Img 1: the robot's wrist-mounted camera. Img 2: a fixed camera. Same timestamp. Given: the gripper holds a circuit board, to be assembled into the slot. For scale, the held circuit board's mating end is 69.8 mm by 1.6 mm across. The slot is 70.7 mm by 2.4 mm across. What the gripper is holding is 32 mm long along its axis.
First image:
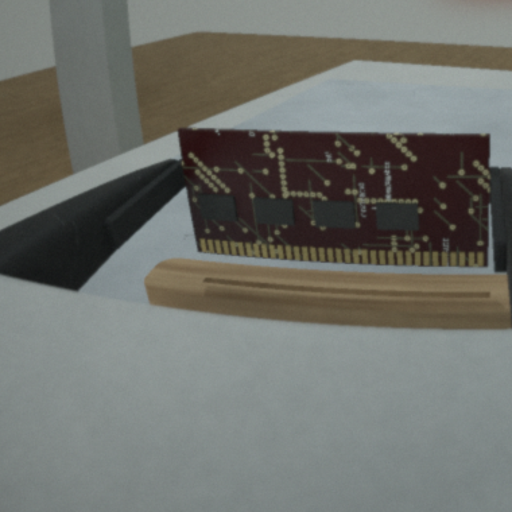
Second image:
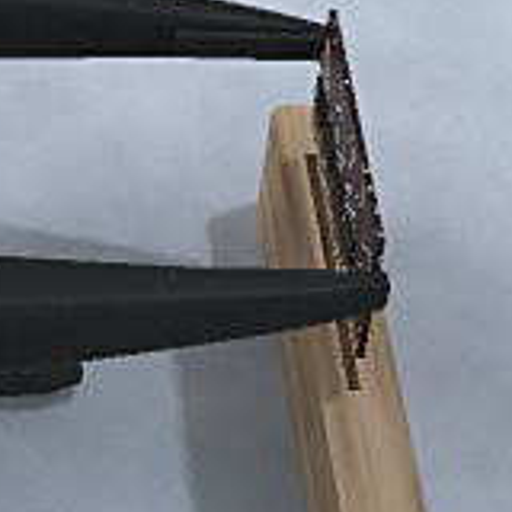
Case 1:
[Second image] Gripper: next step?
It's lined up and straight, so push it straight in.
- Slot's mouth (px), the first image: (339, 291)
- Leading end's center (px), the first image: (335, 261)
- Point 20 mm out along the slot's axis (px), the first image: (331, 216)
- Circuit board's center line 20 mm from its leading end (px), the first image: (328, 182)
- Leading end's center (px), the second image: (336, 236)
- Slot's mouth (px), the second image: (331, 266)
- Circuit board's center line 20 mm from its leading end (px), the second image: (348, 163)
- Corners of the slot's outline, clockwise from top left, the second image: (304, 155), (315, 155), (360, 387), (348, 387)
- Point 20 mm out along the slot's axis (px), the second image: (344, 193)
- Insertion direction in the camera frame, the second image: [-0.01, 0.81, 0.59]
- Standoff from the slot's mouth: 8.1 mm
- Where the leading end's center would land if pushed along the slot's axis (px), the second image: (331, 265)
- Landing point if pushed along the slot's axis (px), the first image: (339, 291)
